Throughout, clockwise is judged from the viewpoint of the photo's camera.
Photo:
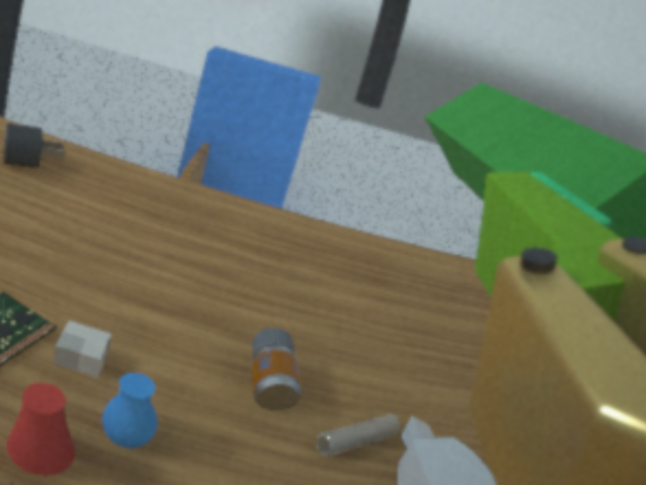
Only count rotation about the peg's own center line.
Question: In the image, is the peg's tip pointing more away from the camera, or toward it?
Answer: Away

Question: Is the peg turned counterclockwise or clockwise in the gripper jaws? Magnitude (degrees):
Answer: Counterclockwise, 31 deg

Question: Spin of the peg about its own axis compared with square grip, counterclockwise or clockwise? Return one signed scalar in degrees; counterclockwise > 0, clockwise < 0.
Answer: 31
